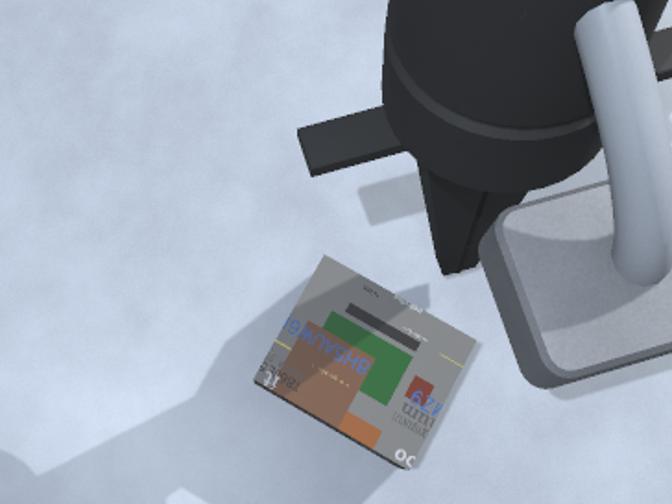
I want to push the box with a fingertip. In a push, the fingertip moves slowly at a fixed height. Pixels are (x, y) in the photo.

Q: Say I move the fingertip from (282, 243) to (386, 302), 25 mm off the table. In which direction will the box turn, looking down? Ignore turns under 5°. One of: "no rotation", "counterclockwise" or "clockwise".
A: clockwise
